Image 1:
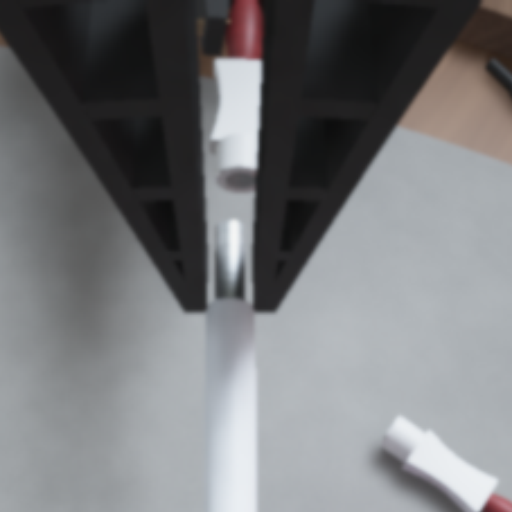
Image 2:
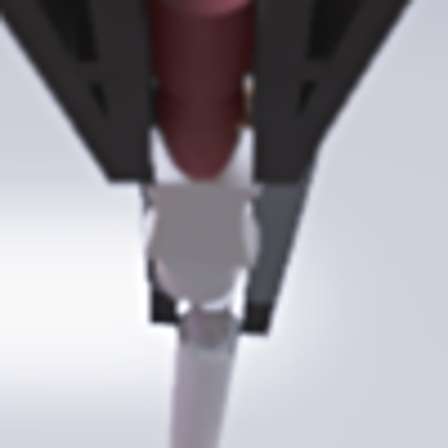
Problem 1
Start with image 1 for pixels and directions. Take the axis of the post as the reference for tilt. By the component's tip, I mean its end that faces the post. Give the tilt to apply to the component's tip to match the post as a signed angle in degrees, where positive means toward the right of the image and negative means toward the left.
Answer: +2°

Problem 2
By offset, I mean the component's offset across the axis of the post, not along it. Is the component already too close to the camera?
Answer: No

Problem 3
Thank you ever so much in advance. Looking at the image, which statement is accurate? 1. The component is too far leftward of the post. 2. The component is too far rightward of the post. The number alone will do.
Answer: 2
